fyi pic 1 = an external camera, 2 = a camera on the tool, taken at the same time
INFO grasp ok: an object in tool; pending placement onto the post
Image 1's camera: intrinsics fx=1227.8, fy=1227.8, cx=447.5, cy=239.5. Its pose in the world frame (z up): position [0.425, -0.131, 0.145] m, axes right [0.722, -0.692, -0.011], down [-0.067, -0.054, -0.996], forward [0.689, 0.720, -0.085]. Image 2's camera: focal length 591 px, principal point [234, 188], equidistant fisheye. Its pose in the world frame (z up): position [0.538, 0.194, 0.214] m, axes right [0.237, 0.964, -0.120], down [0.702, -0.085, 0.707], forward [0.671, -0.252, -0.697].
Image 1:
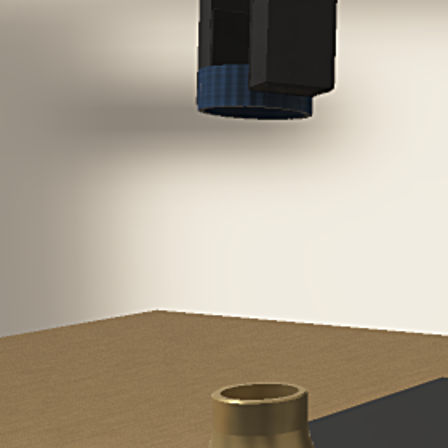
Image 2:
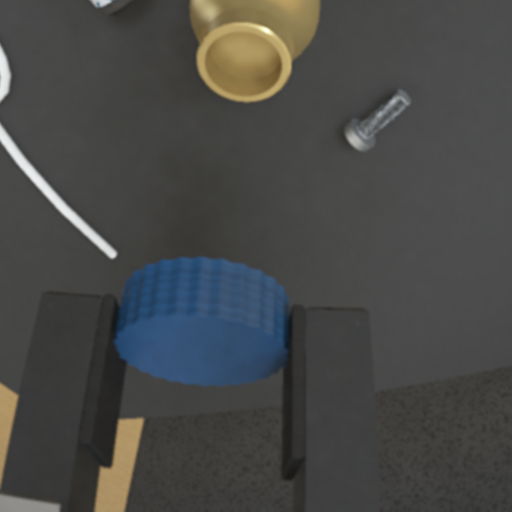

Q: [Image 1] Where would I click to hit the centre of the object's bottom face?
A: [255, 113]
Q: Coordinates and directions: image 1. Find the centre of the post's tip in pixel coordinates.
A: [259, 391]
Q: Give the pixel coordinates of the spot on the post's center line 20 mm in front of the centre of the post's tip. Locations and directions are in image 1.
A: [258, 322]
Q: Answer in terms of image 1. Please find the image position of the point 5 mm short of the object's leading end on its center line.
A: [255, 95]
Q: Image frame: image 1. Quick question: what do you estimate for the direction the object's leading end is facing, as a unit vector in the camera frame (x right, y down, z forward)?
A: [-0.03, 1.00, -0.02]
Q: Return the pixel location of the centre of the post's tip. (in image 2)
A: [243, 65]
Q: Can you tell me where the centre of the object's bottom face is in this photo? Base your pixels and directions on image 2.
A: [205, 302]
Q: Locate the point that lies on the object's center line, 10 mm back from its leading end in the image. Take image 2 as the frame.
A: [201, 349]
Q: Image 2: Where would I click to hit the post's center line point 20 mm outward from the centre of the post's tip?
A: [234, 107]
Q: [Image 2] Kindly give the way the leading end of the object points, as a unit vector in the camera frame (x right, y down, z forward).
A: [0.05, -0.77, 0.64]
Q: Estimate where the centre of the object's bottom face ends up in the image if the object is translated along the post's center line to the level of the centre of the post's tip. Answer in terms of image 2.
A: [248, 69]
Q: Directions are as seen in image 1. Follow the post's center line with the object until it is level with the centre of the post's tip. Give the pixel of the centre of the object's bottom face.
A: [261, 390]
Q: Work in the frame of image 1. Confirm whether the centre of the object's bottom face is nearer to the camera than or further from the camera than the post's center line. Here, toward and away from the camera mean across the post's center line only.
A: further
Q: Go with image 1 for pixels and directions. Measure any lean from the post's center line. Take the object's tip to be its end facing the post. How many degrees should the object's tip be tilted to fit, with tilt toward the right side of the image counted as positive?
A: 3°
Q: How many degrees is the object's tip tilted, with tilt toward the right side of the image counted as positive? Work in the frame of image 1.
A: -3°
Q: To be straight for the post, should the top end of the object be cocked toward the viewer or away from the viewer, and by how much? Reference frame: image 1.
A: Toward the viewer, 6°
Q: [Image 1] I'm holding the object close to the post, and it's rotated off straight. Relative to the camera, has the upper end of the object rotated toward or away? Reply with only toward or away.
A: away
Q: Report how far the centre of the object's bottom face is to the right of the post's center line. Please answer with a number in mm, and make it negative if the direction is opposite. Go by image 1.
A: 0.6
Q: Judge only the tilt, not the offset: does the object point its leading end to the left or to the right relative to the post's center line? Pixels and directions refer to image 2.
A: left
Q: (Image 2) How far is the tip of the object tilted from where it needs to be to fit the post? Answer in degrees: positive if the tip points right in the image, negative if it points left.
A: -5°
